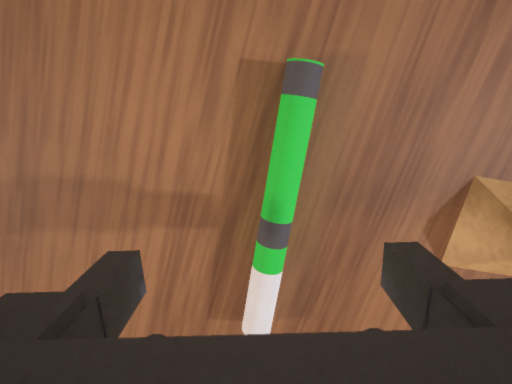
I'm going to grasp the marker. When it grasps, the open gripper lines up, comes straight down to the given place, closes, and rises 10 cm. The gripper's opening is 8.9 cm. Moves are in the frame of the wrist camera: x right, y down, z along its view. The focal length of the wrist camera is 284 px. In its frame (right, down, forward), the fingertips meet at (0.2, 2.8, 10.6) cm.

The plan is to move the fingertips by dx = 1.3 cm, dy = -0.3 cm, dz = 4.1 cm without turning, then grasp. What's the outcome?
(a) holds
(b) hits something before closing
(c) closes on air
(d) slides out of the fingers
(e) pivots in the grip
a

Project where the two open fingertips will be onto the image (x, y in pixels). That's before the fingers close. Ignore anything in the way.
(200, 243) and (372, 237)

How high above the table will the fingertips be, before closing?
0.7 cm

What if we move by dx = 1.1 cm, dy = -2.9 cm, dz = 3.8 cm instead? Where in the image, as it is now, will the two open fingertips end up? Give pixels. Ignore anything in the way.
(194, 192) and (370, 186)

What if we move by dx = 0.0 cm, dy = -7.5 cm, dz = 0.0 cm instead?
(143, 70) and (381, 61)
